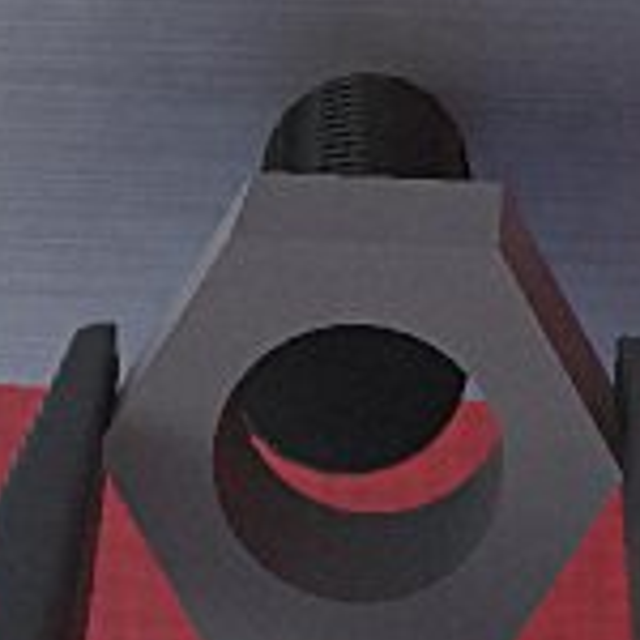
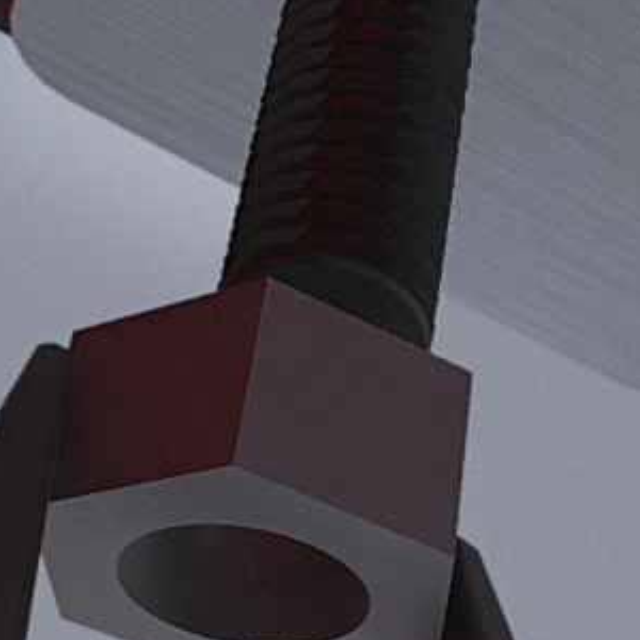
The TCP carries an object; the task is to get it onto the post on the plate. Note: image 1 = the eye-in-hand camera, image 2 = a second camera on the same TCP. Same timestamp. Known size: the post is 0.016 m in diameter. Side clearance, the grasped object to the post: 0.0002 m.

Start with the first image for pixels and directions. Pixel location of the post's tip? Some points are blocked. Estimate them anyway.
(346, 361)

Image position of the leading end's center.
(372, 383)

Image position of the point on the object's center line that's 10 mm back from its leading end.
(361, 442)

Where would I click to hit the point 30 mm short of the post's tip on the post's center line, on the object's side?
(324, 559)

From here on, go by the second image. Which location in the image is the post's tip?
(320, 334)

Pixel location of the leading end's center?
(273, 413)

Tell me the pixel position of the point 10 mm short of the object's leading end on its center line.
(251, 541)

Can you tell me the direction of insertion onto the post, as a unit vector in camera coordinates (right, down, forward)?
[0.16, -0.84, 0.52]

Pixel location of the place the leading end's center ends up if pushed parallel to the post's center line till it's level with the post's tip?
(289, 332)

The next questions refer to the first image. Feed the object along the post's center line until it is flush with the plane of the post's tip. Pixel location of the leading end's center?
(375, 343)

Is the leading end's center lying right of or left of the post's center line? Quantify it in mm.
1.7 mm right

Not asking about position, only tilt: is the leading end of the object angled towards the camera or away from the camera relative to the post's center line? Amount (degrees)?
1° away

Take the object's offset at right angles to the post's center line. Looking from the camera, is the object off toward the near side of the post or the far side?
Near side

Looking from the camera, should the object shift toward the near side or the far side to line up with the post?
Far side

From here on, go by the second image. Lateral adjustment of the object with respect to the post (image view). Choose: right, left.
Right

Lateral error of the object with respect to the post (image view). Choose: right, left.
Left
